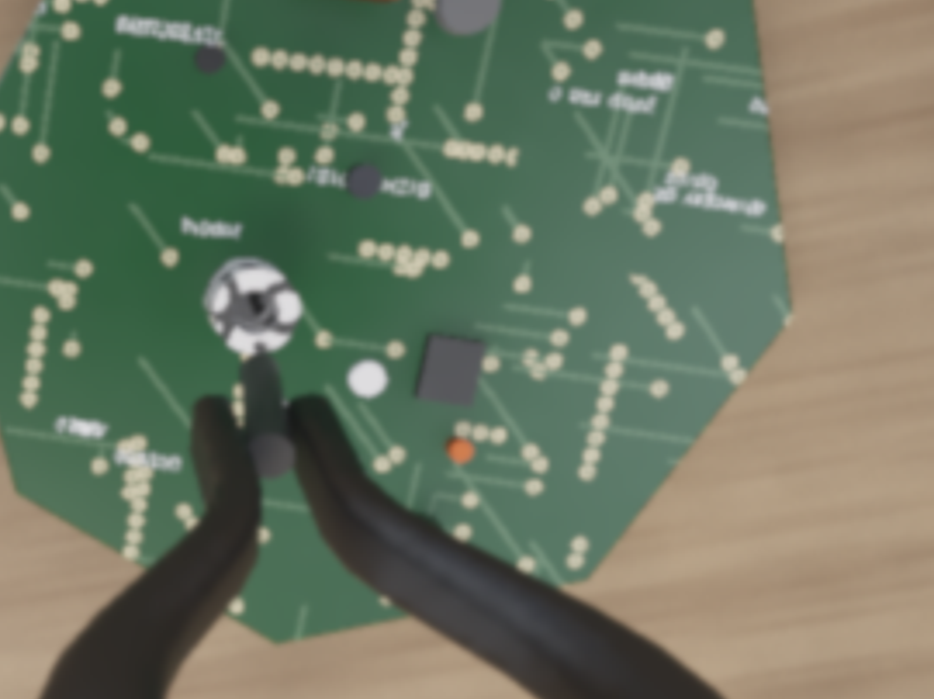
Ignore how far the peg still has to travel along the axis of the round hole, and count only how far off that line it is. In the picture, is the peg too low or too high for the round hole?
It's too low in the picture.

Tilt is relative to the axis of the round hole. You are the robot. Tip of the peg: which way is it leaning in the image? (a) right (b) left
a

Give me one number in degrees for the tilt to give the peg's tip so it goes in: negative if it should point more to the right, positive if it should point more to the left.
+5°

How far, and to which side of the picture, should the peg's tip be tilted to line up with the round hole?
5° to the left

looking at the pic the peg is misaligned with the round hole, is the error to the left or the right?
to the left

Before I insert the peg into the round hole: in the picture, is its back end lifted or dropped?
Dropped

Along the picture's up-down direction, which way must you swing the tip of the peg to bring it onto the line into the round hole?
Downward

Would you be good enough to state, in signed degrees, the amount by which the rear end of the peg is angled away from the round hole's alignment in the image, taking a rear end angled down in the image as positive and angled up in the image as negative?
+5°
